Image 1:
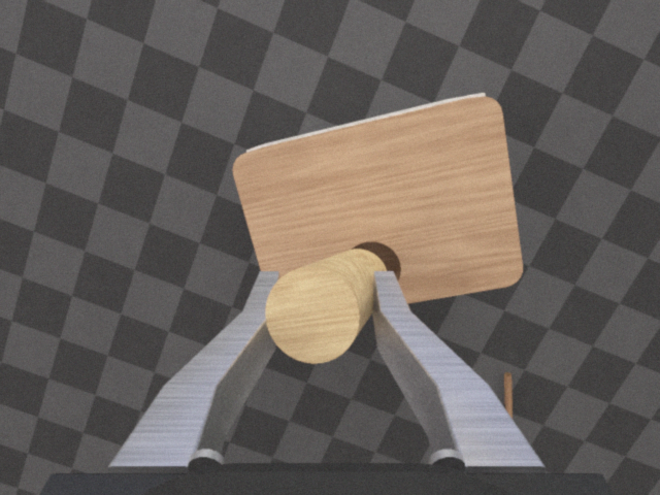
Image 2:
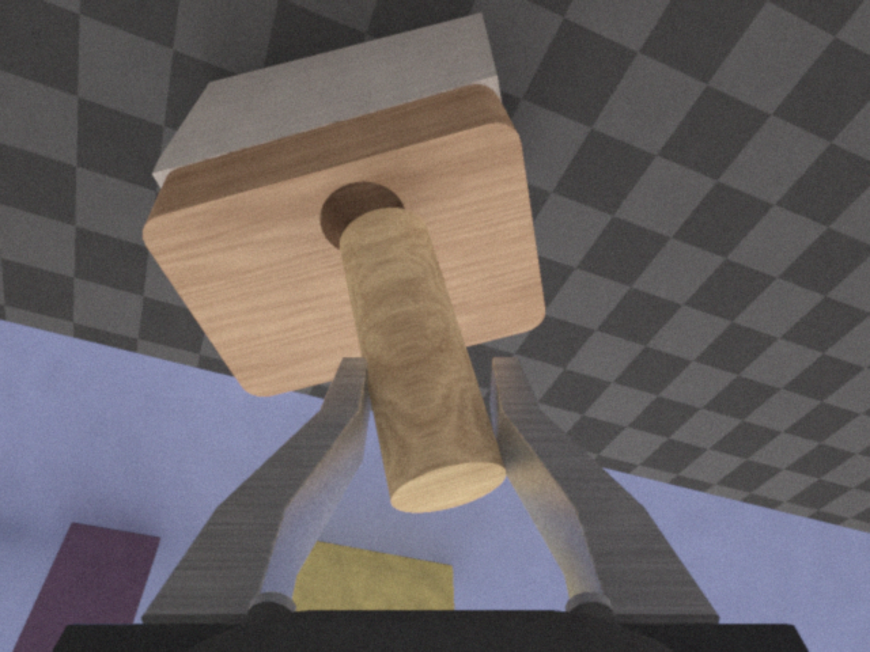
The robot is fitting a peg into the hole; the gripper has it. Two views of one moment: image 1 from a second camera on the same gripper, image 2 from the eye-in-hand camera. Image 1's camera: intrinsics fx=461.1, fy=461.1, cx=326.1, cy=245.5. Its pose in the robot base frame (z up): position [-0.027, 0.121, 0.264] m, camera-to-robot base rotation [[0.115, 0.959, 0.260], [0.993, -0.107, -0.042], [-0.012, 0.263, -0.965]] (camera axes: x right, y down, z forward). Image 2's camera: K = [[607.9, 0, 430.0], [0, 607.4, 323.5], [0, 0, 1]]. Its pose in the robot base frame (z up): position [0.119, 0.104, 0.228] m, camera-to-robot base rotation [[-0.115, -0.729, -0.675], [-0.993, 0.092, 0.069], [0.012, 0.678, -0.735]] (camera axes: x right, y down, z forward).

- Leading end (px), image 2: [384, 241]
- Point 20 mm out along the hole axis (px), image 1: [370, 288]
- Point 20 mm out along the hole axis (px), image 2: [366, 264]
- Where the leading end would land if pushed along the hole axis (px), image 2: [382, 218]
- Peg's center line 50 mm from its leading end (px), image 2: [429, 412]
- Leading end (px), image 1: [357, 279]
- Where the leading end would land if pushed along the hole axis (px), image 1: [359, 269]
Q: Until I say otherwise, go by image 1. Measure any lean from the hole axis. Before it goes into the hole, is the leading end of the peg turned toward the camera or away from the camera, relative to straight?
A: away
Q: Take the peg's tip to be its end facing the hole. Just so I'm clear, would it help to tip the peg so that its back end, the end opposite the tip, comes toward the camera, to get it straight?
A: No
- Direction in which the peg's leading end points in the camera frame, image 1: [0.23, -0.06, 0.97]
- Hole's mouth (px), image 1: [371, 269]
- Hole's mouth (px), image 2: [363, 220]
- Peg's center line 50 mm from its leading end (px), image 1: [327, 302]
